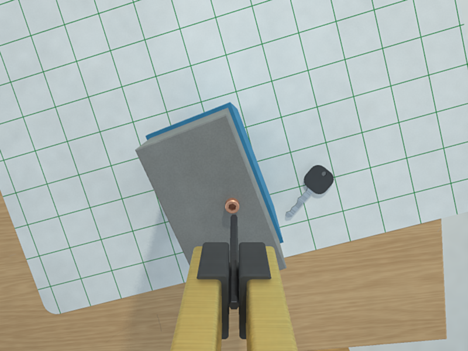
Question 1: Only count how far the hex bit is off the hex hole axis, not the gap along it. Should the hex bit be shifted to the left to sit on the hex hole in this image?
Yes
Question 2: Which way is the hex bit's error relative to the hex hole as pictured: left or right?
Right
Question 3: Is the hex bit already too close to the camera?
No
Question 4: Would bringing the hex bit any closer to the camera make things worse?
No
